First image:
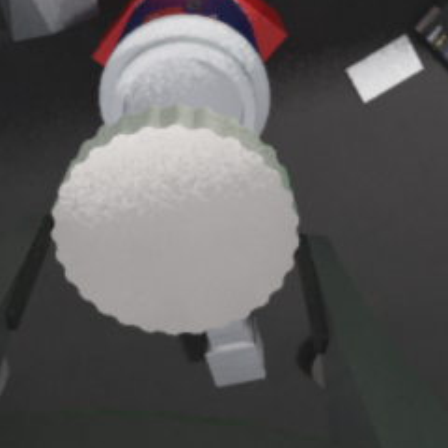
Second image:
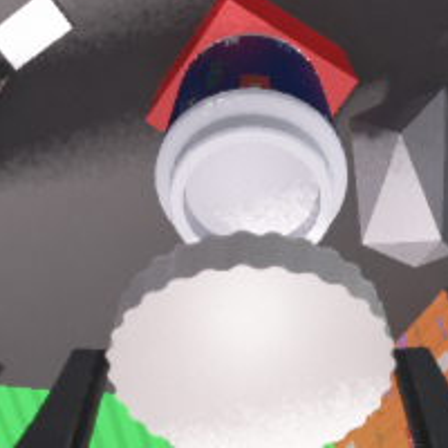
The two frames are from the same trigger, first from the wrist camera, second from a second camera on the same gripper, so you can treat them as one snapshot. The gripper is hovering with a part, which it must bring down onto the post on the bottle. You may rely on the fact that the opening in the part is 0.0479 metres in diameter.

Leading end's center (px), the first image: x=176, y=212
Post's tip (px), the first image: x=183, y=116
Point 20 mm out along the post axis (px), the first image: x=181, y=142
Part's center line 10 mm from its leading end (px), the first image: x=174, y=236
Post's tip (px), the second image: x=251, y=203
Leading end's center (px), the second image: x=250, y=338
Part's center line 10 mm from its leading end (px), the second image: x=251, y=371
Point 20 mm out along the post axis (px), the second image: x=251, y=242
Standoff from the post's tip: 58 mm
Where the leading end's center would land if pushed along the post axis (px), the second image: x=250, y=202
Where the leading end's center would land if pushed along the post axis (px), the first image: x=184, y=117

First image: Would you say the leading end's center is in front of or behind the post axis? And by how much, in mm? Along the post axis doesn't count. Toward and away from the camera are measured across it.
0 mm
